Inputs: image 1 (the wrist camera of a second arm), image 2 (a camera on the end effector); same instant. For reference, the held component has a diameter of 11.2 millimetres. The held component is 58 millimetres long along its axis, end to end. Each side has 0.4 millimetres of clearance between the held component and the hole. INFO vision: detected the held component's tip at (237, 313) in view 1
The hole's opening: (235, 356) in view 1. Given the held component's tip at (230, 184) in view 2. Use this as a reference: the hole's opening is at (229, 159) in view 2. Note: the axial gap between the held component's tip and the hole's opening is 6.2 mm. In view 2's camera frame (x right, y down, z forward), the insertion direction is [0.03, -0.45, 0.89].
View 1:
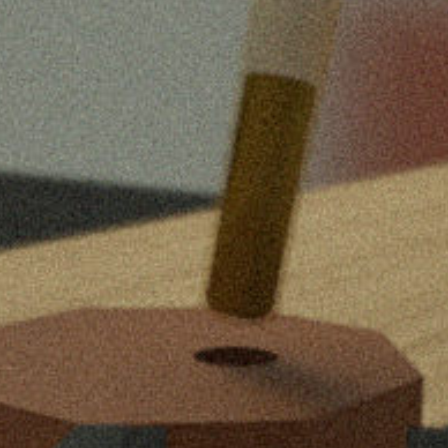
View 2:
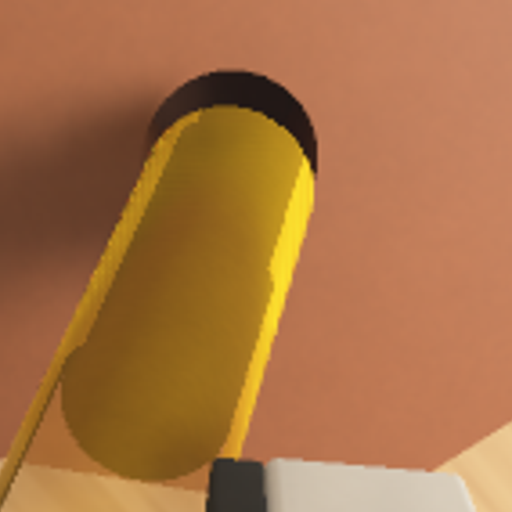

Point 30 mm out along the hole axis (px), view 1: (238, 140)
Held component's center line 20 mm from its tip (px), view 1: (263, 174)
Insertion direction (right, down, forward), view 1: [-0.02, 0.96, 0.27]
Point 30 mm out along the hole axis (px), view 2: (244, 285)
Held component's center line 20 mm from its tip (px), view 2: (183, 308)
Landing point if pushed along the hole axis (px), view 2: (227, 162)
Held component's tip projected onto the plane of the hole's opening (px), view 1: (236, 356)

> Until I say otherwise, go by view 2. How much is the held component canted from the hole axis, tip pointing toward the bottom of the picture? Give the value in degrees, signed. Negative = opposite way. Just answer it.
-7

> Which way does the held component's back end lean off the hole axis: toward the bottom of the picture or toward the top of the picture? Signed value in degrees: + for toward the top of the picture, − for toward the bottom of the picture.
-7

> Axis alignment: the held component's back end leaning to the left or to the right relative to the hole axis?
Left

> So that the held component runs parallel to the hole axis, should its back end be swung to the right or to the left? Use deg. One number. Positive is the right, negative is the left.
9
